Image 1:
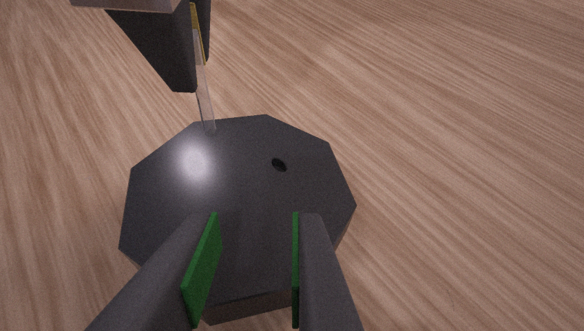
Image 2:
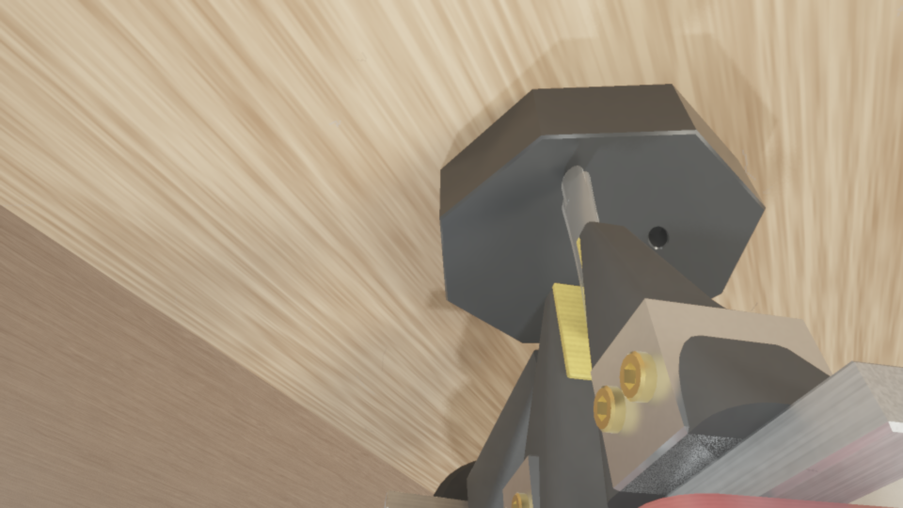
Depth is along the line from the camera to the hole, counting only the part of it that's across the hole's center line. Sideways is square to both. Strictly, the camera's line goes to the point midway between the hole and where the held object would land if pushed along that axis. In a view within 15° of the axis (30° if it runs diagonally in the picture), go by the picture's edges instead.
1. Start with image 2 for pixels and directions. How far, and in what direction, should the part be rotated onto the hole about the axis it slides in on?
36 degrees counterclockwise
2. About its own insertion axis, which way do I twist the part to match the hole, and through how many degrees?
Counterclockwise, through 36 degrees.
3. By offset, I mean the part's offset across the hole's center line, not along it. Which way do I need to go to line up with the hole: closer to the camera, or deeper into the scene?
Deeper into the scene.
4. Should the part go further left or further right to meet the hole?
right
